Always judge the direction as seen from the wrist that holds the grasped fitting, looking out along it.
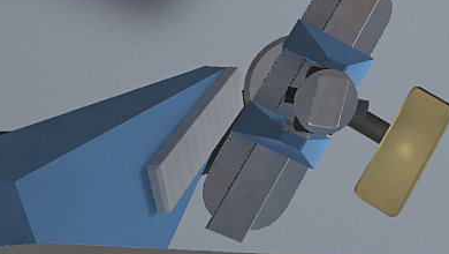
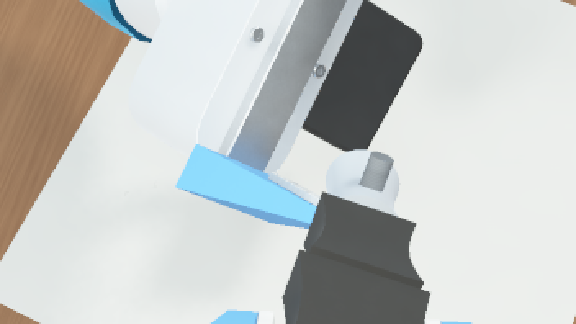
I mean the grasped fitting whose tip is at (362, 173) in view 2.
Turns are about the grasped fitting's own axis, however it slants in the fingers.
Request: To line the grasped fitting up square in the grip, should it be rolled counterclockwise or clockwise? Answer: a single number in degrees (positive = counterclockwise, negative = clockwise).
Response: 15
